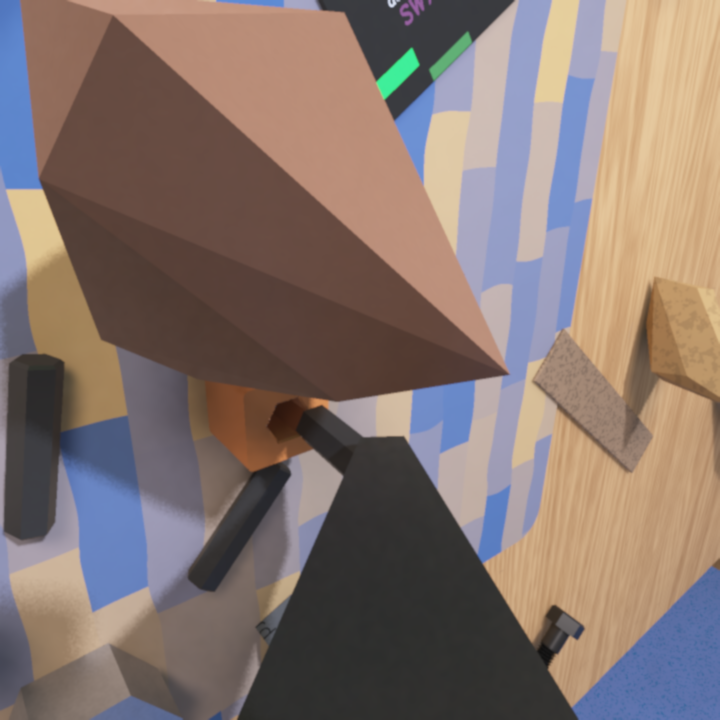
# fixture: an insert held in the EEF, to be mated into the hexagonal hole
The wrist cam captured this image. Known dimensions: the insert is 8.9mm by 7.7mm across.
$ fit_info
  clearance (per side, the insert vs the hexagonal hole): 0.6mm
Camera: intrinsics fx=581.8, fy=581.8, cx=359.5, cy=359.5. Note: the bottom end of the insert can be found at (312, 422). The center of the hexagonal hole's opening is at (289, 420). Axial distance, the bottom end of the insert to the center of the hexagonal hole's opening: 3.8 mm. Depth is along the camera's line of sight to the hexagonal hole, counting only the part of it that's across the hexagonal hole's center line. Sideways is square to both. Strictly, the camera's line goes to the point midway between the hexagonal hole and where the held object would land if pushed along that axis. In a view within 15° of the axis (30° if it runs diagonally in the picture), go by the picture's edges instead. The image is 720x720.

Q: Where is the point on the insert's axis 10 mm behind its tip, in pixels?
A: (338, 443)
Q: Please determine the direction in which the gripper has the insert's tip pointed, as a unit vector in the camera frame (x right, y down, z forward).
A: [-0.57, -0.35, 0.75]
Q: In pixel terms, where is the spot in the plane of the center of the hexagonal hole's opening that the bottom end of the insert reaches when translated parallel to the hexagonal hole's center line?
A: (302, 415)
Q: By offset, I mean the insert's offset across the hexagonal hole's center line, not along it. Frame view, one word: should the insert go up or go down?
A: down
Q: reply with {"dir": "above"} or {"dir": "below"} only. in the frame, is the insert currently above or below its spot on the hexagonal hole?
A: {"dir": "above"}
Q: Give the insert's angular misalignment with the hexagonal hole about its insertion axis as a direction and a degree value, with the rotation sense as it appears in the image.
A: anticlockwise 4 deg
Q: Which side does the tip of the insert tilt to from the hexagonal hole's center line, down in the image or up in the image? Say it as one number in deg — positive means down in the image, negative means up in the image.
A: -3
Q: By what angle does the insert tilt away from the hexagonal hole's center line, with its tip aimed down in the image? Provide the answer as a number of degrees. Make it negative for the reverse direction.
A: -3
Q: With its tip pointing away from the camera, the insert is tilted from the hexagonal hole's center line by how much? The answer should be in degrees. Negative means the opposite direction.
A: 1
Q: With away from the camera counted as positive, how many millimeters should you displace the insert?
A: -2.2 mm
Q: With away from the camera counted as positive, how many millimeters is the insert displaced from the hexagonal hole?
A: 2.2 mm
